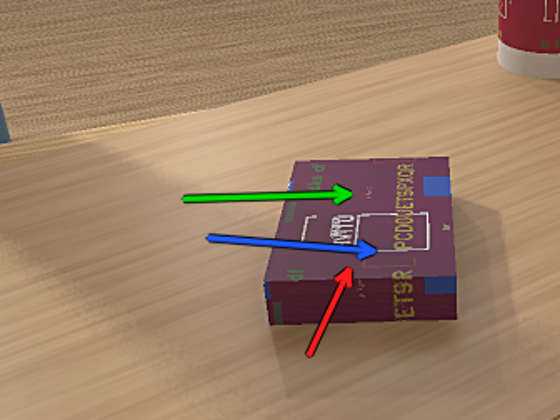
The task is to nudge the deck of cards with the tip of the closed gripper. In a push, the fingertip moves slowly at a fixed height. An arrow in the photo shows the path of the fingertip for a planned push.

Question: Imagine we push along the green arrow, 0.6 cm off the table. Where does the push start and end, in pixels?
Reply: From (185, 198) to (349, 194)

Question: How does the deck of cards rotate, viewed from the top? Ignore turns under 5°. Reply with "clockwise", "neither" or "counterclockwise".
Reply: clockwise
